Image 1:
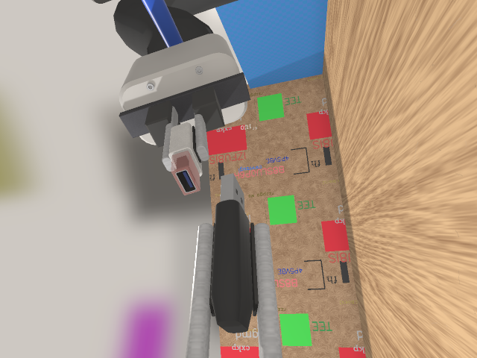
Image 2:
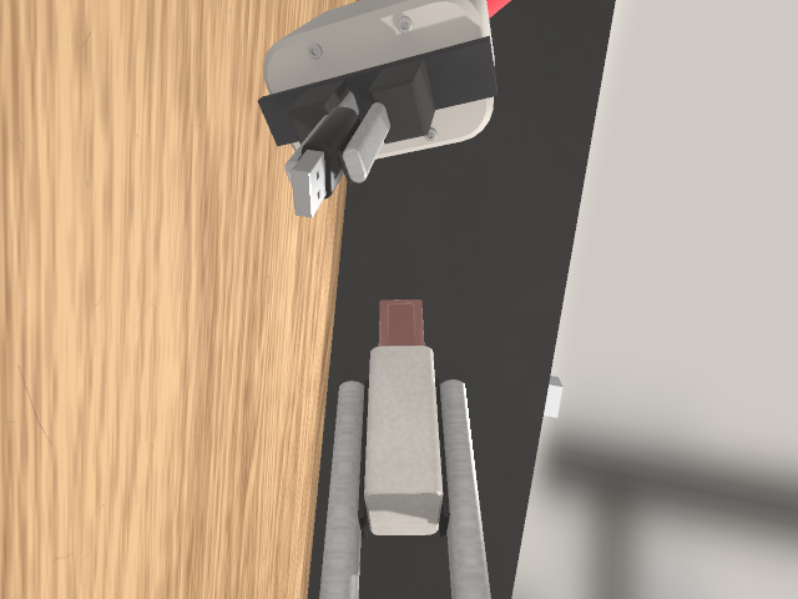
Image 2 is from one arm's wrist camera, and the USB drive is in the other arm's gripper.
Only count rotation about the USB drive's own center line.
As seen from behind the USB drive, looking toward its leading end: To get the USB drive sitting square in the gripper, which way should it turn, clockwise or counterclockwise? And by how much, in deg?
clockwise, 19 deg

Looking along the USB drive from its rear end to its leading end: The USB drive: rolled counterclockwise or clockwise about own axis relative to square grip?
counterclockwise

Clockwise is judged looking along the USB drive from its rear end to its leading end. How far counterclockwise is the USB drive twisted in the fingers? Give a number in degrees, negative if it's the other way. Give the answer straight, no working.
19

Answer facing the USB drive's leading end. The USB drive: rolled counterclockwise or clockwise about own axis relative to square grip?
clockwise
